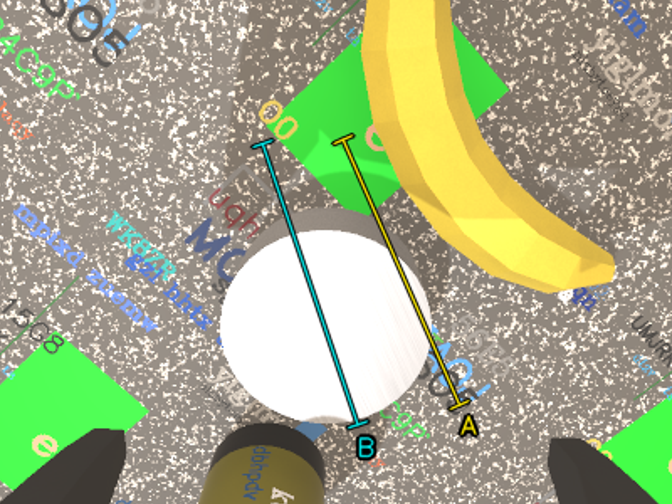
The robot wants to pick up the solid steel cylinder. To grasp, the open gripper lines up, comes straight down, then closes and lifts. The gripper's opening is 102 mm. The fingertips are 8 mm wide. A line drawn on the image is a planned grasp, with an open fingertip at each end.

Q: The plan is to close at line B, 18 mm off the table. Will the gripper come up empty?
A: No
